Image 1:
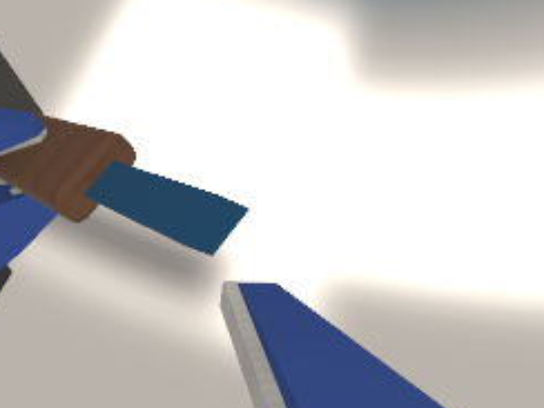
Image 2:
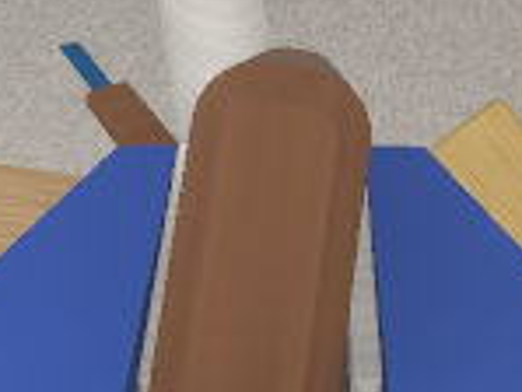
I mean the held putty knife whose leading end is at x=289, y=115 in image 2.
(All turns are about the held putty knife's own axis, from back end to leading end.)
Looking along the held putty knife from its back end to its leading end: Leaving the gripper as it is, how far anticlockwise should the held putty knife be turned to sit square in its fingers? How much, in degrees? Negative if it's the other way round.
+8
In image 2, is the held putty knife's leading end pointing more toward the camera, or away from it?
Away
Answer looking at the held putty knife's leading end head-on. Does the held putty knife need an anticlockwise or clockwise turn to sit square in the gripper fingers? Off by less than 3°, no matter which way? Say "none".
Clockwise
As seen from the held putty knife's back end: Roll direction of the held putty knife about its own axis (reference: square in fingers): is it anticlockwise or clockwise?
Clockwise
